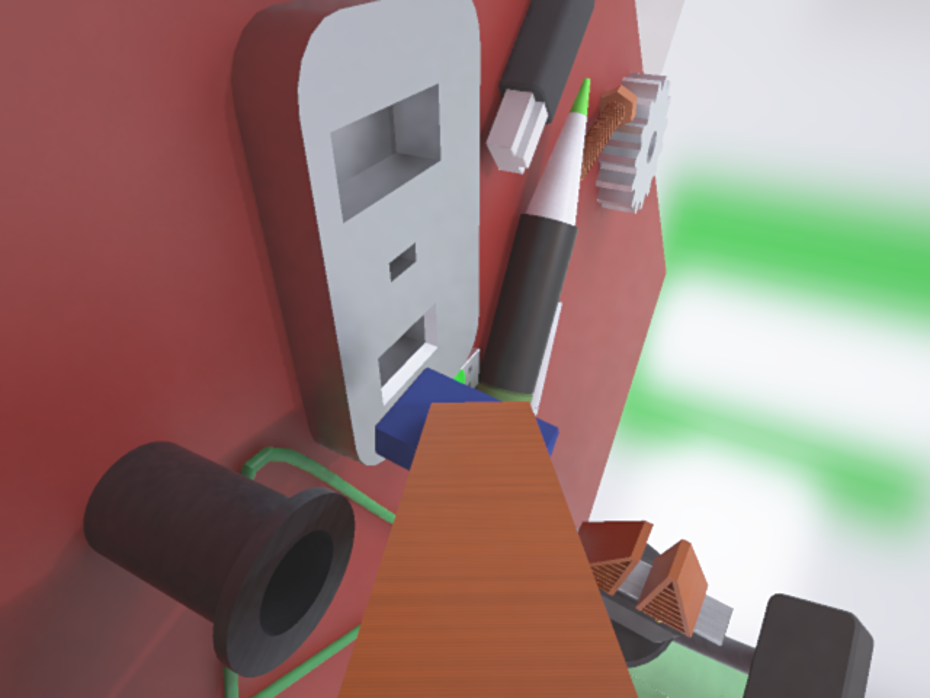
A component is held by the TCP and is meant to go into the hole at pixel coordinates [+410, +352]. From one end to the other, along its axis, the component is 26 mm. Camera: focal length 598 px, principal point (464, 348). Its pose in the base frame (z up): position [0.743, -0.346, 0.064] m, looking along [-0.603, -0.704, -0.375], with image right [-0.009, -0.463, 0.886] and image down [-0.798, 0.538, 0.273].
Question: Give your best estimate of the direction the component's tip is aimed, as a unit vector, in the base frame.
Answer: [0.15, 0.00, -0.99]

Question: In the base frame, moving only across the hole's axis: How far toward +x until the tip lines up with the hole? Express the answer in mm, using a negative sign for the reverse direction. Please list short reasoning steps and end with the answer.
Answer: Move toward the bottom of the picture ≈ -10.2 mm, along [-0.70, 0.71, 0.00]
Move further from the camera ≈ 11.9 mm, along [-0.71, -0.70, 0.00]
x: -10.2 × -0.7 + 11.9 × -0.71 = -1.3 mm
Answer: -1.3

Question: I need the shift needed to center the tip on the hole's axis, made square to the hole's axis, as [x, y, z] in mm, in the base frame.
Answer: [-1.3, -15.6, 0.0]

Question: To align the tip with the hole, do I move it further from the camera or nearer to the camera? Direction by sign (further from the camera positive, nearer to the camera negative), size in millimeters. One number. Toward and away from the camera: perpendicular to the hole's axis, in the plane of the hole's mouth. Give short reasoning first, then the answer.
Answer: Tip at (400, 407), hole at (410, 352)
Gap along the axis ≈ 7.6 mm
Pushed straight in, it lands at (363, 394)
Its miss has a component of 30.4 px nearer to the camera
Scale that way ≈ 2.56 px/mm
Offset = 30.4 / 2.56 = 11.9 mm
Answer: 11.9

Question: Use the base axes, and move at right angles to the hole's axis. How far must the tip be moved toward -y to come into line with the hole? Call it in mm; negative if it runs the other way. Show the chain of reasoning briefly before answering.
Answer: Move toward the bottom of the picture ≈ -10.2 mm, along [-0.70, 0.71, 0.00]
Move further from the camera ≈ 11.9 mm, along [-0.71, -0.70, 0.00]
y: -10.2 × 0.71 + 11.9 × -0.7 = -15.6 mm
Answer: 15.6

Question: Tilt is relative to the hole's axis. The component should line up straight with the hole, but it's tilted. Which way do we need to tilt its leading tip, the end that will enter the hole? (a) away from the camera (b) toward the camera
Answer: a

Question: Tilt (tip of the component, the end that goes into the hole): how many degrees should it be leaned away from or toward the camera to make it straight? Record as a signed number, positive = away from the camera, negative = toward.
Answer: 6°

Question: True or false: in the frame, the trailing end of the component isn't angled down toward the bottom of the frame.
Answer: False

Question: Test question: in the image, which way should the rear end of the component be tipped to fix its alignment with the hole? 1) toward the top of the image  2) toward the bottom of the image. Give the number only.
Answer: 1

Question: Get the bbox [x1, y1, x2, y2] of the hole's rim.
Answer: [384, 314, 433, 392]

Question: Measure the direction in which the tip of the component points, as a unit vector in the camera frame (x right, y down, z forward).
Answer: [-0.88, -0.39, 0.28]
